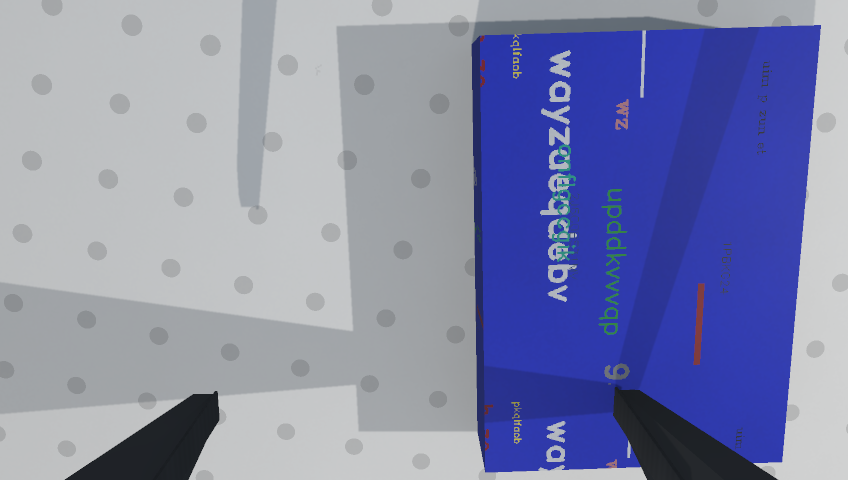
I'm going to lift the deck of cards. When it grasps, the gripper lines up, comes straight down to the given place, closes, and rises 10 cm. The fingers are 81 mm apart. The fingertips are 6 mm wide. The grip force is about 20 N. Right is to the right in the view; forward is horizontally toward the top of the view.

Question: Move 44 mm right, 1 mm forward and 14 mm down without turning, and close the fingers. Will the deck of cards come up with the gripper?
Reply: Yes
